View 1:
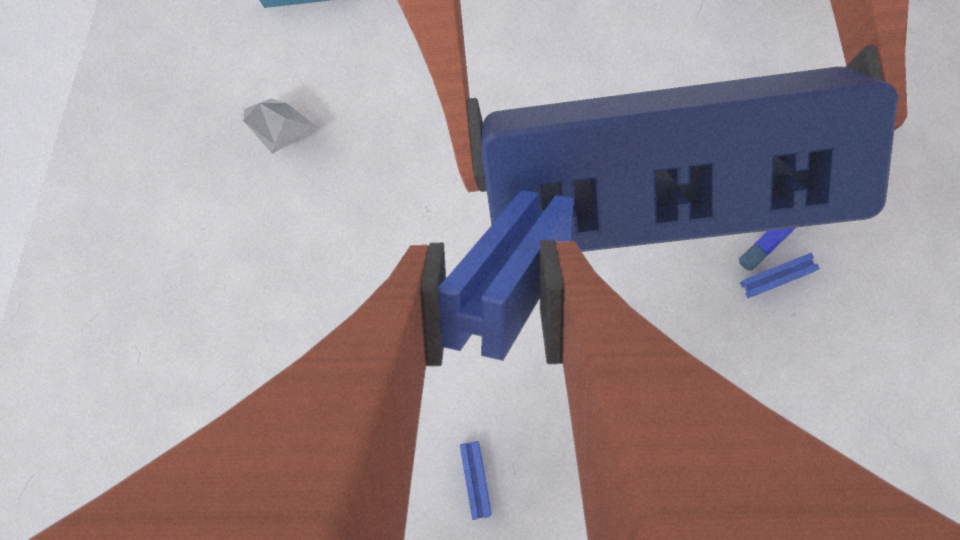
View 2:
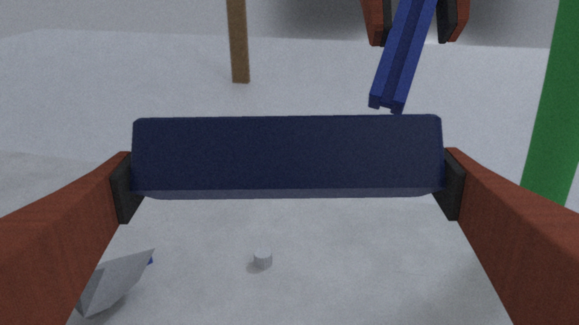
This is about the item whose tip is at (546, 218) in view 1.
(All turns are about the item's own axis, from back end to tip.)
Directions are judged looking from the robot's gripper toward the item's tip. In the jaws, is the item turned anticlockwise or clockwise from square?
Clockwise
